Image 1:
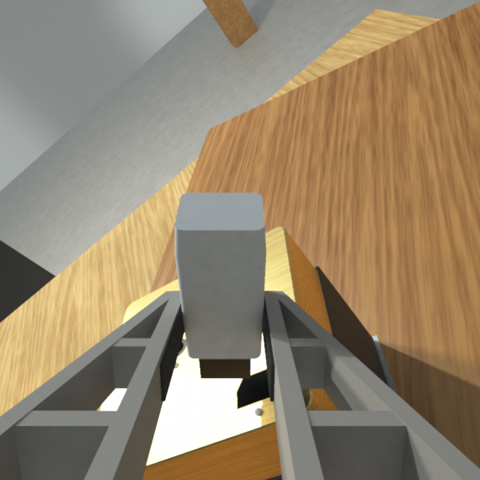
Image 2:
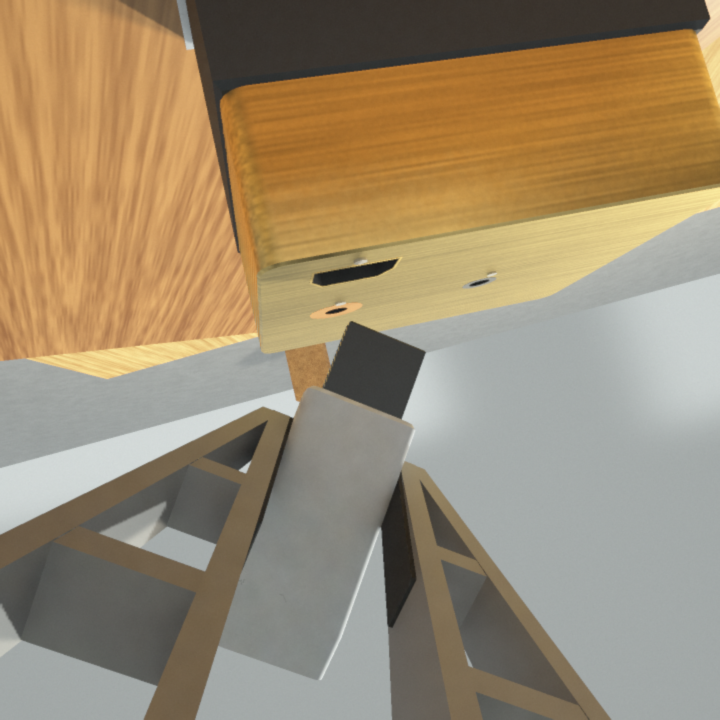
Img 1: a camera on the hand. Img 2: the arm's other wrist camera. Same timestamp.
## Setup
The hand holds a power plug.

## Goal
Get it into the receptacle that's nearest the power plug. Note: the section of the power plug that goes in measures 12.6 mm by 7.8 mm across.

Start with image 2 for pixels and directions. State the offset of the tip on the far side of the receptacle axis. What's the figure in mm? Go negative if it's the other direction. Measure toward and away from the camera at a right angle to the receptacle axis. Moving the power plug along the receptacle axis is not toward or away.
2
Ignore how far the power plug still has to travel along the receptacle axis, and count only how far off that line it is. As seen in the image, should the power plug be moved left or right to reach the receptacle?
Left
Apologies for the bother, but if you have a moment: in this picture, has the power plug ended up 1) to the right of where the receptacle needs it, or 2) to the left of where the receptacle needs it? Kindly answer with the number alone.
1
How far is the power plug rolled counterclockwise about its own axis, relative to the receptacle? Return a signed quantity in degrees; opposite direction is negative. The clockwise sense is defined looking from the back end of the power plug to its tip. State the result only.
-1
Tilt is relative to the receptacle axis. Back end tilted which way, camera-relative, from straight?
Toward the camera.
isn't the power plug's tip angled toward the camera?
no
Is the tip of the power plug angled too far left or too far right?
Too far right
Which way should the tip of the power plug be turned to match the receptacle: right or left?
Left
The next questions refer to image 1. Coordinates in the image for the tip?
(225, 365)
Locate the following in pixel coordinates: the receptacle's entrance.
(257, 387)
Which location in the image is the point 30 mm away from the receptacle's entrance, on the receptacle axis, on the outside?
(187, 327)
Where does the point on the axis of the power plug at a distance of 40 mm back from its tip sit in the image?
(221, 246)
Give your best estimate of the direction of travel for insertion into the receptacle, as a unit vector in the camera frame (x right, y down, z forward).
[0.56, 0.64, 0.53]
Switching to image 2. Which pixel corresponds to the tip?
(383, 339)
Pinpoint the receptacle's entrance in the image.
(353, 273)
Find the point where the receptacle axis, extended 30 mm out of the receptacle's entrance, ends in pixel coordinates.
(398, 462)
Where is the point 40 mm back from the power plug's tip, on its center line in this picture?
(289, 589)
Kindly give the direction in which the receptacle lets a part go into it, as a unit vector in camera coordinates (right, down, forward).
[-0.23, -0.97, 0.12]
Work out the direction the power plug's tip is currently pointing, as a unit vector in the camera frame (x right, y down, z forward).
[0.35, -0.92, 0.18]
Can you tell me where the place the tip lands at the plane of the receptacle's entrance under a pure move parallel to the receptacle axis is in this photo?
(367, 273)
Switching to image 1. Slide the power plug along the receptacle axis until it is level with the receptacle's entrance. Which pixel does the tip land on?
(249, 385)
